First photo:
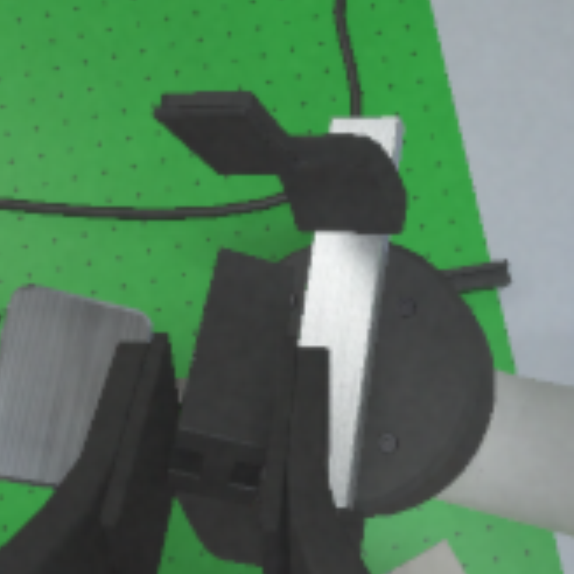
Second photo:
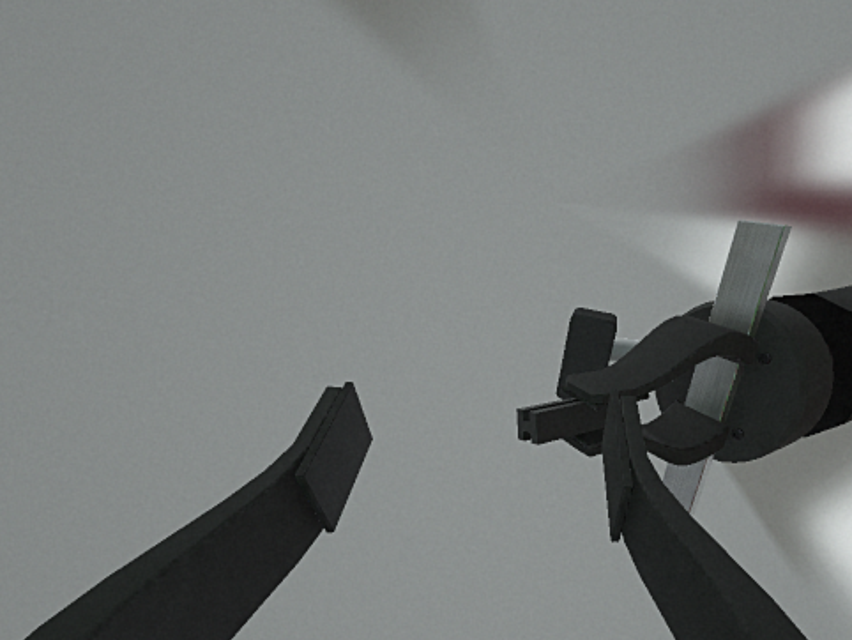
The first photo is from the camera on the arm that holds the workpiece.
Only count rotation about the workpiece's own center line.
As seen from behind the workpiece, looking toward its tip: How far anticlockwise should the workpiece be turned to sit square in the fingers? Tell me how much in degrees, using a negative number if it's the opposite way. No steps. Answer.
16.7

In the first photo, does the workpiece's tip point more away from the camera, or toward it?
Away

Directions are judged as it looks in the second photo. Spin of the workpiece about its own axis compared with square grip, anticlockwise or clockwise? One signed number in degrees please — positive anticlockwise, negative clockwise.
16.7
